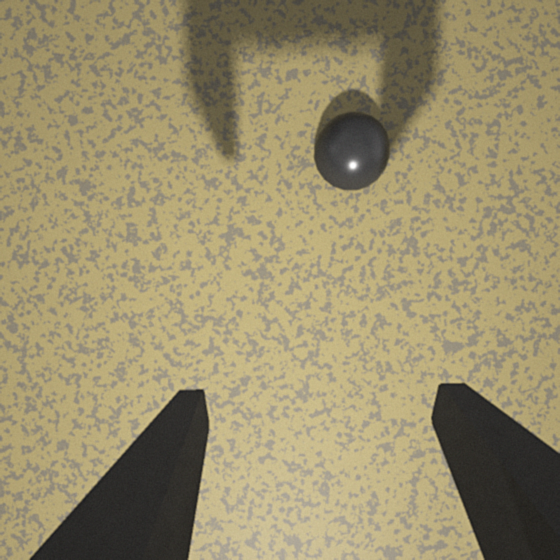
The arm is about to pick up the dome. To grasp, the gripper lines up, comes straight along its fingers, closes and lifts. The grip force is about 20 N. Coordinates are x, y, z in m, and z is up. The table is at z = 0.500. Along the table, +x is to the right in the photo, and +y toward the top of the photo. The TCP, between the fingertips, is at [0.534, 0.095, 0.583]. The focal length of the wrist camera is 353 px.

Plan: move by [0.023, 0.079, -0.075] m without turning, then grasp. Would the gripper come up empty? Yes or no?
Yes

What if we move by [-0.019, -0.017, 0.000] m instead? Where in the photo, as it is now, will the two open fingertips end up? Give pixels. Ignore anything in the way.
[141, 462] and [367, 457]

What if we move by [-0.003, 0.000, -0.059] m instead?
[227, 357] and [372, 353]

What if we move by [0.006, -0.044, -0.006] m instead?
[231, 539] and [443, 535]

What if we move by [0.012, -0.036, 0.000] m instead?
[247, 529] and [472, 525]

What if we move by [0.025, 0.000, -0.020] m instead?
[291, 384] and [482, 380]

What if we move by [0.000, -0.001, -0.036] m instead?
[226, 375] and [395, 371]

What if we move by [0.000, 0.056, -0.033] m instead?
[224, 226] and [398, 221]
